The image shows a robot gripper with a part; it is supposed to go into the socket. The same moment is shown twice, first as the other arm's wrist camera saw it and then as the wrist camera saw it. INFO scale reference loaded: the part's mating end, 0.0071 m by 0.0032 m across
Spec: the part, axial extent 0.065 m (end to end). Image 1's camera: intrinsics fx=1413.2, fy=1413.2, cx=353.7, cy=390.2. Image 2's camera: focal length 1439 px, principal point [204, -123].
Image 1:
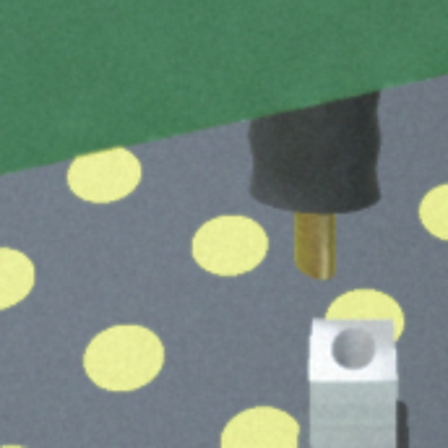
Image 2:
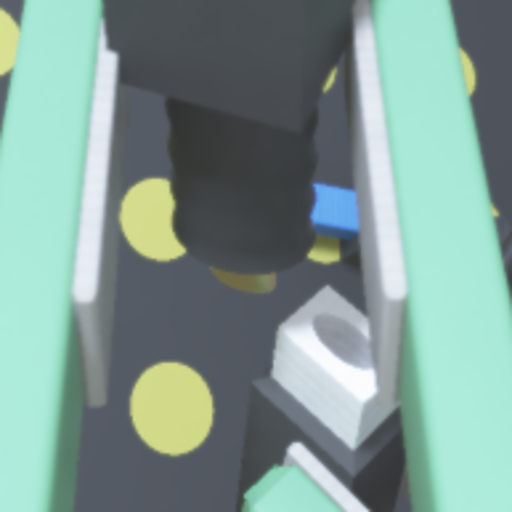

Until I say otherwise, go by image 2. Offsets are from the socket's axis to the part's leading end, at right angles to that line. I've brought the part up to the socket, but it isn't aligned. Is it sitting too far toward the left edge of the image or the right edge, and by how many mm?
The left edge, 11 mm
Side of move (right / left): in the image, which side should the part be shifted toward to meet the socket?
Right
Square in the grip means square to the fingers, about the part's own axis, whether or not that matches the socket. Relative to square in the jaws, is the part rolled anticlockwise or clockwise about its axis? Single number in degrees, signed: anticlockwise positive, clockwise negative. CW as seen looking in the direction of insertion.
-22
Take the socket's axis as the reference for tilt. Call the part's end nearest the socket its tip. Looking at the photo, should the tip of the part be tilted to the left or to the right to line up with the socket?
To the left.
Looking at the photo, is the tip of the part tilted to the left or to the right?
To the right.
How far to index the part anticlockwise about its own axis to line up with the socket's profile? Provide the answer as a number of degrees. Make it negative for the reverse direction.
-22
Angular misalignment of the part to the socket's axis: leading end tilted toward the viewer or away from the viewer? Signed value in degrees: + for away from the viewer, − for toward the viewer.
-4
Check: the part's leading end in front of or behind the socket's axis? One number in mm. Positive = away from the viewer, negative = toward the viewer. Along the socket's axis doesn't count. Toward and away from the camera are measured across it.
3
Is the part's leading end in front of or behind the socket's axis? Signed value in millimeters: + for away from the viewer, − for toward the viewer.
3
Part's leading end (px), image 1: [314, 269]
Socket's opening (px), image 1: [353, 349]
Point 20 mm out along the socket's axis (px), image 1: [353, 141]
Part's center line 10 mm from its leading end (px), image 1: [314, 168]
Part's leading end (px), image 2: [243, 278]
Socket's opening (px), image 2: [344, 341]
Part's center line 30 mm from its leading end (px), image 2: [240, 58]
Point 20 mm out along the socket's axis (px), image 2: [367, 217]
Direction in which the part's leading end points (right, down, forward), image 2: [0.02, 0.83, 0.55]
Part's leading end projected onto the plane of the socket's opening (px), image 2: [241, 294]
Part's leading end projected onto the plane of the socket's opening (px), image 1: [315, 294]
